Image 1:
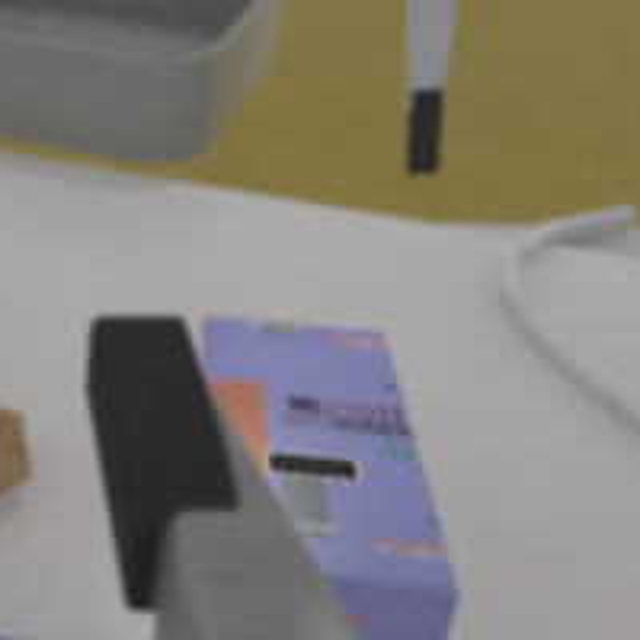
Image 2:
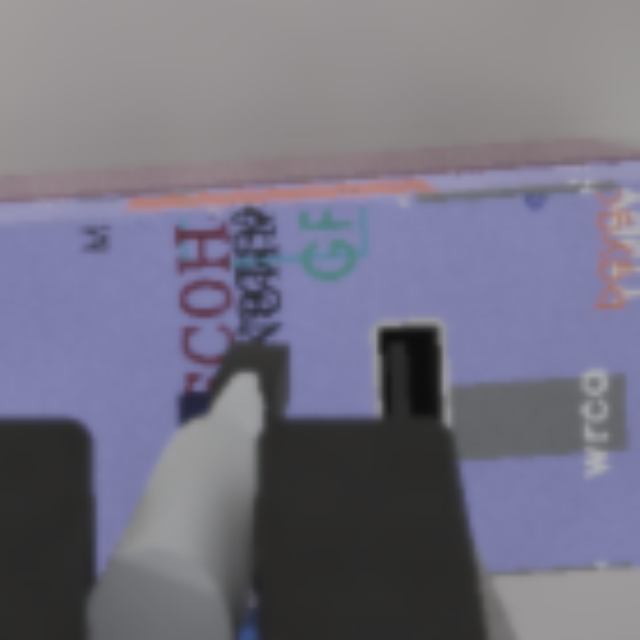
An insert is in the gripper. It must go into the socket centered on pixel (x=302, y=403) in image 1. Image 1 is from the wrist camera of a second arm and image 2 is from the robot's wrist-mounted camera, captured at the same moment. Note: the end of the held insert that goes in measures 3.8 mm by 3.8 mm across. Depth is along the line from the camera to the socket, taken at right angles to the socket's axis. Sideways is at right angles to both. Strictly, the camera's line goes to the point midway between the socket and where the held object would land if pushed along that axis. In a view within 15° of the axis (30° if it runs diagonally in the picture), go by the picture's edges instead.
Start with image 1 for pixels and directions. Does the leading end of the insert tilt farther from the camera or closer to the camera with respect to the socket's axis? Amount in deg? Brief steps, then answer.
If it were straight, the insert would be seen about 69° from end-on
It's seen about 74° from end-on
Its back end leans 74 - 69 = 5° farther from the camera, so its leading end points closer to the camera
=> 5° closer
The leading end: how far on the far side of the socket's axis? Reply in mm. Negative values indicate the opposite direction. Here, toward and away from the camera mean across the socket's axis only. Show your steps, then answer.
Leading end at (421, 171), socket at (302, 403)
Gap along the axis ≈ 41.2 mm
Pushed straight in, it lands at (361, 423)
Its miss has a component of 6.9 px closer to the camera
Scale that way ≈ 3.43 px/mm
Offset = 6.9 / 3.43 = 2.0 mm
=> -2.0
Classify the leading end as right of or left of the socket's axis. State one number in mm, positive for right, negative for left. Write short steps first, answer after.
Leading end at (421, 171), socket at (302, 403)
Gap along the axis ≈ 41.2 mm
Pushed straight in, it lands at (361, 423)
Its miss has a component of 61.9 px right
Scale that way ≈ 6.79 px/mm
Offset = 61.9 / 6.79 = 9.1 mm
=> +9.1
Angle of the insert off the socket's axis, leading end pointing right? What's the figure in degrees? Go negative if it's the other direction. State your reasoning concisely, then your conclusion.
Leading end at (421, 171)
20 mm back along its center line: (430, 19)
If it were straight, that would be at (456, 24)
The difference has a component of 26.3 px left
At about 8.26 px/mm, that's 26.3 / 8.26 = 3.2 mm
Its back end leans asin(3.2 / 20) = 9° that way, so its leading end points right
=> +9
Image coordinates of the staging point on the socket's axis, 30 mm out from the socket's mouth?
(338, 228)
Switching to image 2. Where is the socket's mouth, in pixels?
(203, 416)
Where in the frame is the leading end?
(259, 370)
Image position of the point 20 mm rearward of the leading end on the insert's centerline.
(225, 462)
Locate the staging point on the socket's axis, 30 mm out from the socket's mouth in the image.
(205, 477)
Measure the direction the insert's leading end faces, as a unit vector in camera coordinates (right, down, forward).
[0.13, -0.33, 0.94]
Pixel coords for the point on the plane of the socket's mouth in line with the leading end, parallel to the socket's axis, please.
(246, 307)
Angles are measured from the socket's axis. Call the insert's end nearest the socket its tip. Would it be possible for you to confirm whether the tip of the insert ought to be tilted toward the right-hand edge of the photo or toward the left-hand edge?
It ought to be tilted toward the left-hand edge.
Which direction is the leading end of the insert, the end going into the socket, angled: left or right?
right
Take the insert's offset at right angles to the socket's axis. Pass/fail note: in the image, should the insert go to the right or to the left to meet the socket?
To the left
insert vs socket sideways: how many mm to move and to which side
3.4 mm, left
